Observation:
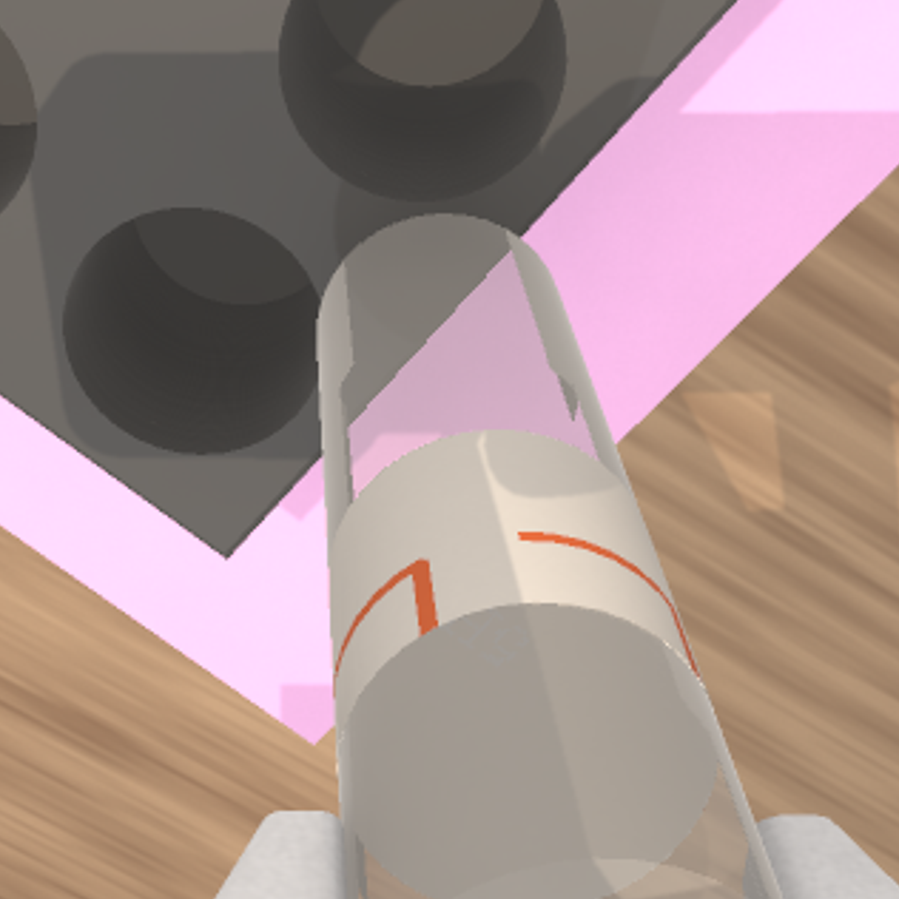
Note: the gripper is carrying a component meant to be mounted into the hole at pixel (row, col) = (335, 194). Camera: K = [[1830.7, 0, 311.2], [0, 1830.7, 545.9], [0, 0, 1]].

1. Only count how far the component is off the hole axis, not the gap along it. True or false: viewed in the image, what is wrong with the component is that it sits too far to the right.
True
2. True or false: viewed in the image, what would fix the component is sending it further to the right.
False
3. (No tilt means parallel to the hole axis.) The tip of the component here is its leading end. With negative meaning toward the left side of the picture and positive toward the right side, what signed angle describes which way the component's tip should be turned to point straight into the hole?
+5°
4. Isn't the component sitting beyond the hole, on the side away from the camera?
No
